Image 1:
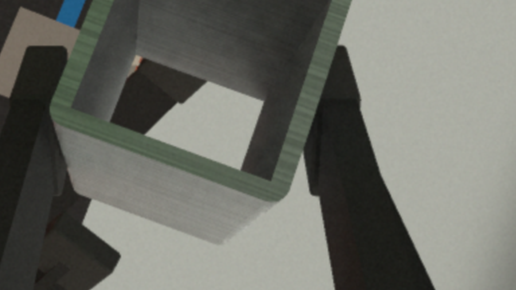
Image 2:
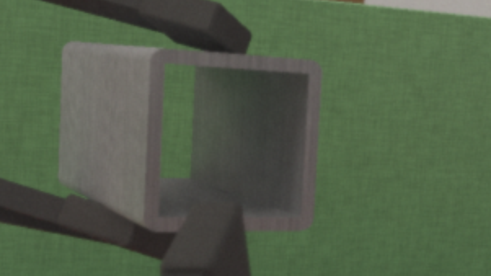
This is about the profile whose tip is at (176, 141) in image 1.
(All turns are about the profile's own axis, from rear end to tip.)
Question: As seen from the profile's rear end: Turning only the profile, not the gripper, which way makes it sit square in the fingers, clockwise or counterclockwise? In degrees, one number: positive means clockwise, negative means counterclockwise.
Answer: -20
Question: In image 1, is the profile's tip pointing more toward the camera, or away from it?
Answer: away
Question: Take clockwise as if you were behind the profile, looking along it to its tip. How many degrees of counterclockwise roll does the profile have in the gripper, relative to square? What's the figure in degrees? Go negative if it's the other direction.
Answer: -20
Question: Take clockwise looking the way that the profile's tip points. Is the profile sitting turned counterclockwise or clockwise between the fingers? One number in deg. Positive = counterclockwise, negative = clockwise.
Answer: -20
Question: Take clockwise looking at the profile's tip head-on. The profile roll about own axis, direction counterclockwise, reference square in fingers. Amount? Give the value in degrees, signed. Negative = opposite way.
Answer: 20
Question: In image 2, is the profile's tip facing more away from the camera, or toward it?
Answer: toward
